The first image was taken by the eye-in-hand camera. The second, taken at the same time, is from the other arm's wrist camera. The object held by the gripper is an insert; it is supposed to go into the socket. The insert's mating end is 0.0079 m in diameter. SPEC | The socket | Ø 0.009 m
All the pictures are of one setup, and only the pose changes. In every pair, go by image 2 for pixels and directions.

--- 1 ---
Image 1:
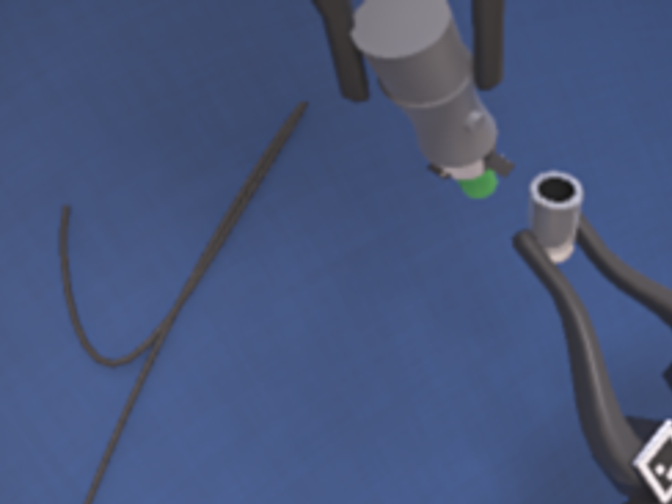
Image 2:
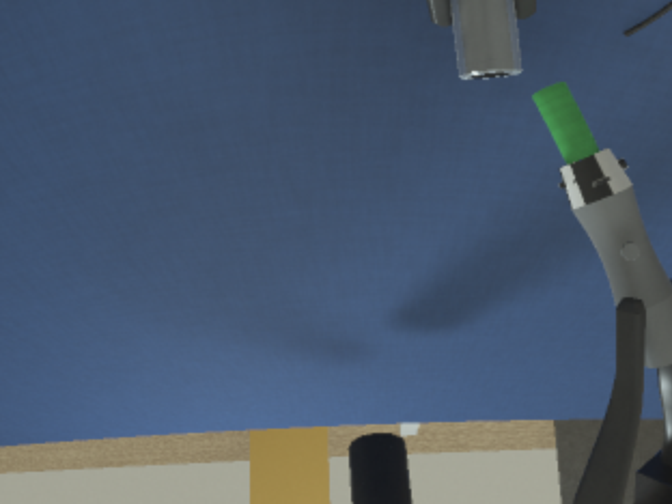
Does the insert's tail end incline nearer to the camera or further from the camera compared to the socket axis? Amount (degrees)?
nearer, 5 degrees
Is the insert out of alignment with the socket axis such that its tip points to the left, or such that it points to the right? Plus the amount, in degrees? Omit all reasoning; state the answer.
left, 21 degrees

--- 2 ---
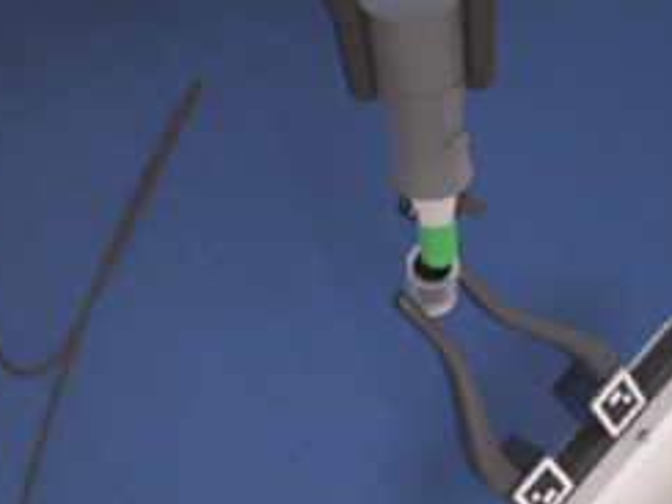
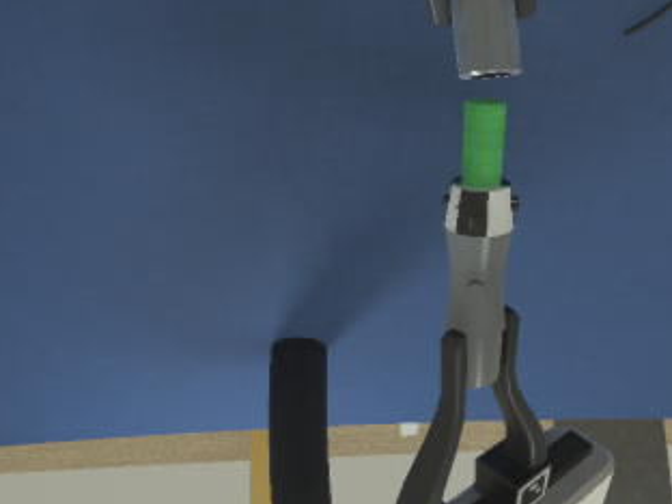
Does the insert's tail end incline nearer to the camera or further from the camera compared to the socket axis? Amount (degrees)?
further, 13 degrees
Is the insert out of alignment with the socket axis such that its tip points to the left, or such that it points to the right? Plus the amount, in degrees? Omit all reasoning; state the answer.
right, 9 degrees

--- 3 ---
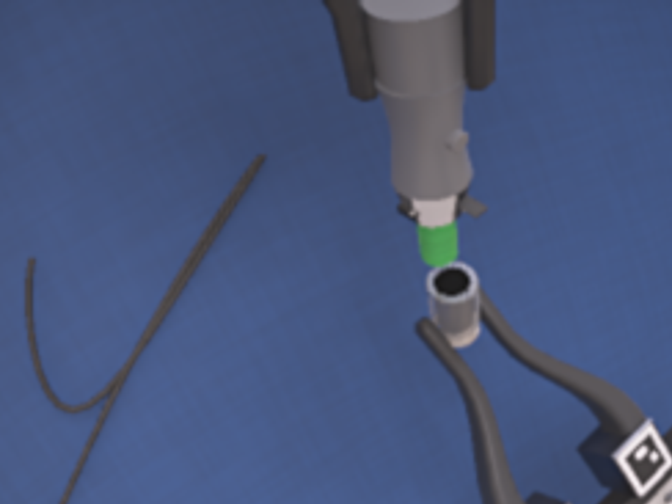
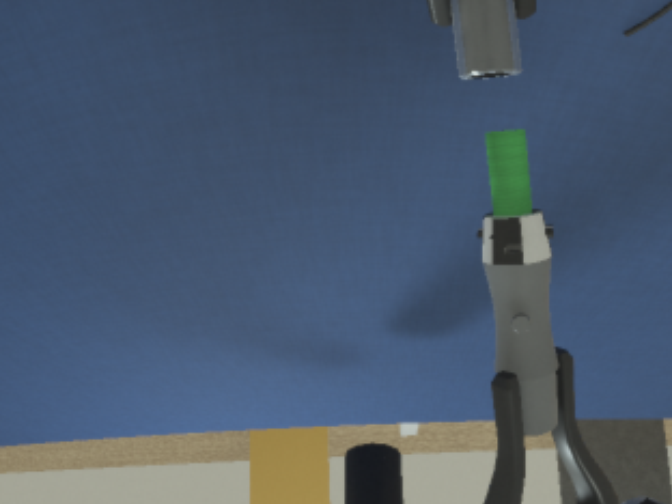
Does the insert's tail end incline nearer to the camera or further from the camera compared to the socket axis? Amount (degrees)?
0 degrees
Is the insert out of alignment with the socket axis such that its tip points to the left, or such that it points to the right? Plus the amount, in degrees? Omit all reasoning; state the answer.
0 degrees

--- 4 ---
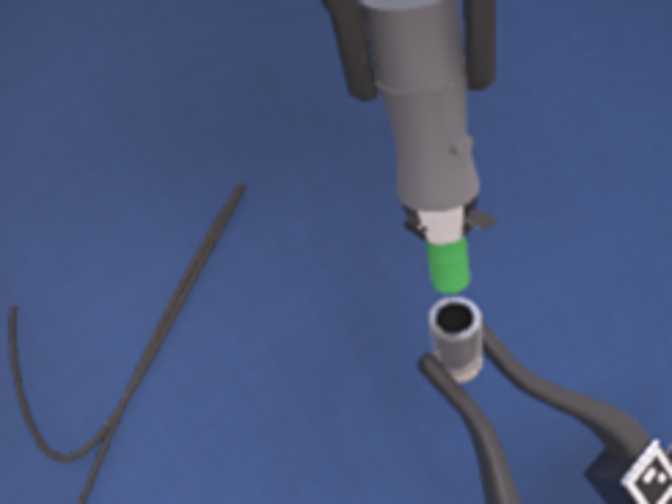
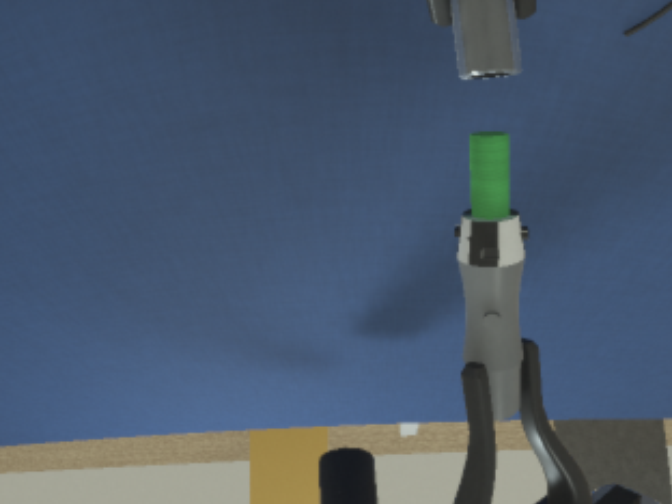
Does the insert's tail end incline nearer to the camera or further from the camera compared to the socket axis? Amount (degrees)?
further, 8 degrees
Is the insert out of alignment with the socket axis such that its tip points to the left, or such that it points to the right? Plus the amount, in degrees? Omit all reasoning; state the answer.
right, 5 degrees

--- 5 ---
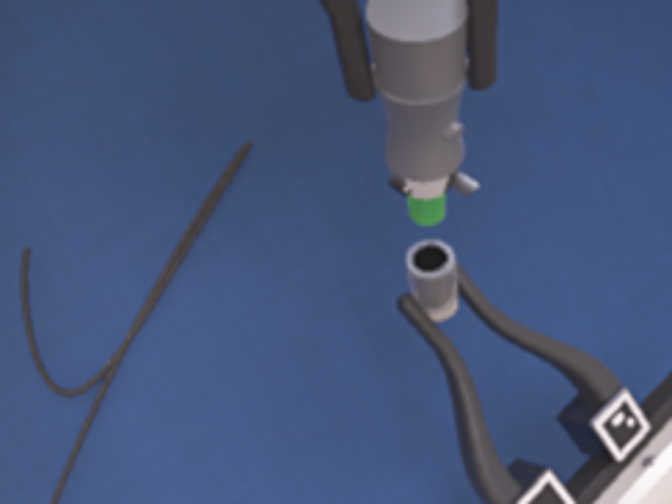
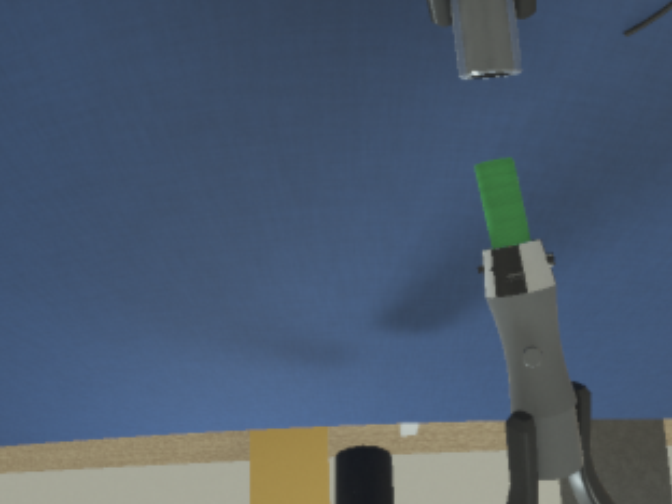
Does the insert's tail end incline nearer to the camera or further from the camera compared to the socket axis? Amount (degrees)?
nearer, 10 degrees
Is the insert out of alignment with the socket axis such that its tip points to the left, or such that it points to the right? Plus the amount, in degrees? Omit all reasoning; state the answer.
left, 6 degrees
